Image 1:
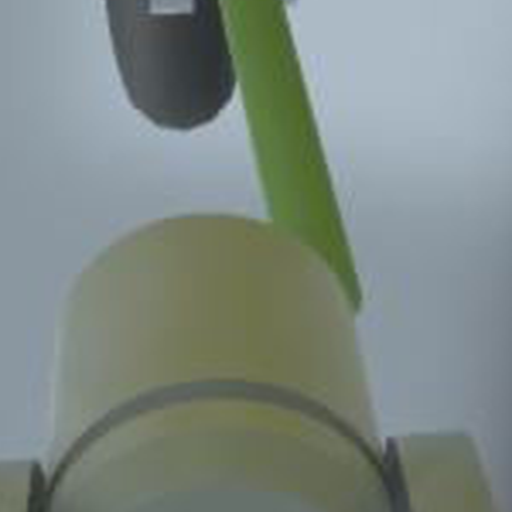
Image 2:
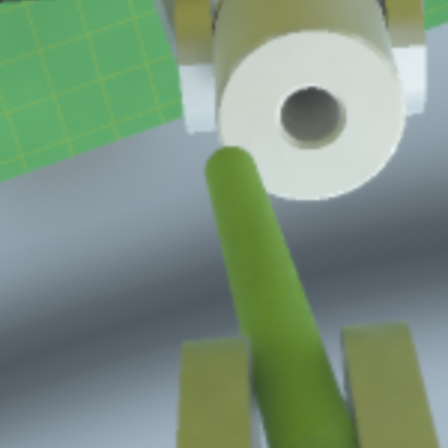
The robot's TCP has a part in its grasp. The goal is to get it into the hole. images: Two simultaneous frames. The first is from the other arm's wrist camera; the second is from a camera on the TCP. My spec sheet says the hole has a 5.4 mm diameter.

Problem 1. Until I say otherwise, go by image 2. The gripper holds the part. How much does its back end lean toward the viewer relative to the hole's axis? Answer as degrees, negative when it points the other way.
13
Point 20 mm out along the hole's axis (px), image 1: (196, 197)
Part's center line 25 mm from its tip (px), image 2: (254, 251)
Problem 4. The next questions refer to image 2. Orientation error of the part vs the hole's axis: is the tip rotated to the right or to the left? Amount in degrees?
4° left
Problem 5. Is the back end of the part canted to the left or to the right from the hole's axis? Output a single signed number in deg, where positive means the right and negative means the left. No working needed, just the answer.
4
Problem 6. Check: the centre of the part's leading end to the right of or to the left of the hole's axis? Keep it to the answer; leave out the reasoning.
Left
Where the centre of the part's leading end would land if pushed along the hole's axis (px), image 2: (229, 139)
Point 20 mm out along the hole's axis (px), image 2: (326, 225)
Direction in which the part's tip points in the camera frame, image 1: [0.09, 0.73, -0.68]
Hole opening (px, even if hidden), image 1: (205, 346)
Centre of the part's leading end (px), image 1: (327, 310)
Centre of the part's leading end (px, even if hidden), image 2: (230, 169)
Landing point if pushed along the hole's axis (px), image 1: (336, 360)
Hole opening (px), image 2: (310, 117)
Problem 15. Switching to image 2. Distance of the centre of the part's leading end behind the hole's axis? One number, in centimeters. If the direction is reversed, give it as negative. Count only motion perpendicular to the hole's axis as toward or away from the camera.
0.1
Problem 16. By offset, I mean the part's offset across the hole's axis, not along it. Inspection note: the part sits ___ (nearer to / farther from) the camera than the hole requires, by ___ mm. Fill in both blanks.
Farther from, 1 mm
